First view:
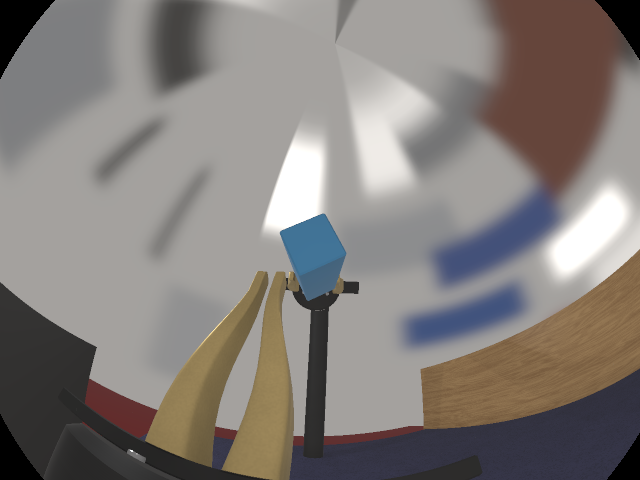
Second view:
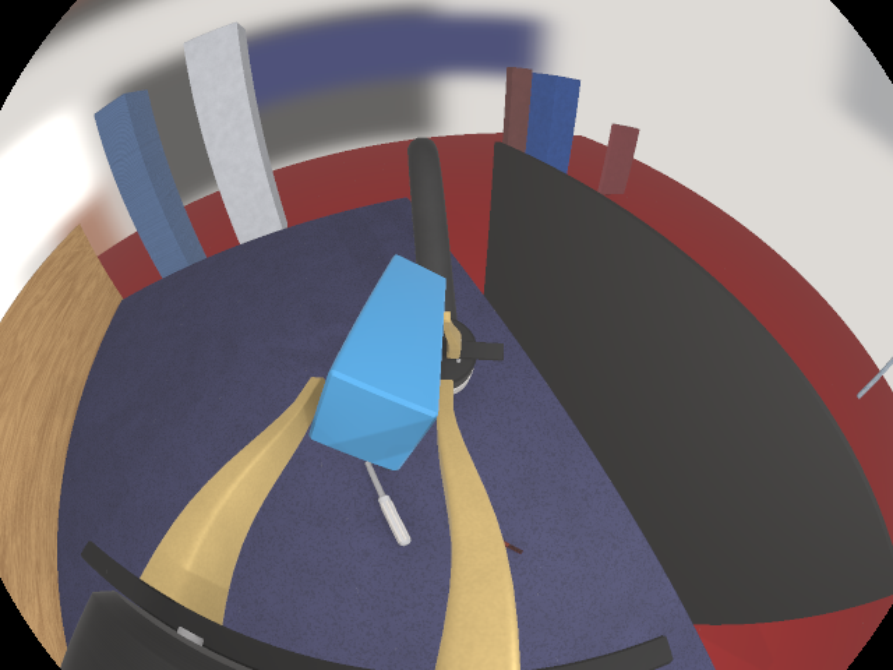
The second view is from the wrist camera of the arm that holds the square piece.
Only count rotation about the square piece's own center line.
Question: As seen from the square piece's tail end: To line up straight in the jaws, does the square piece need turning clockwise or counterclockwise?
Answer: counterclockwise
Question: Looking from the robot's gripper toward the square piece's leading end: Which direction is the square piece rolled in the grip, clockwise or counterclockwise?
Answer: clockwise
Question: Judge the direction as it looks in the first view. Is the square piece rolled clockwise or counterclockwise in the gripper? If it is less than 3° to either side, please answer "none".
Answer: counterclockwise
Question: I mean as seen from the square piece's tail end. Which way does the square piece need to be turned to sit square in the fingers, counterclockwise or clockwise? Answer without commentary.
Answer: counterclockwise
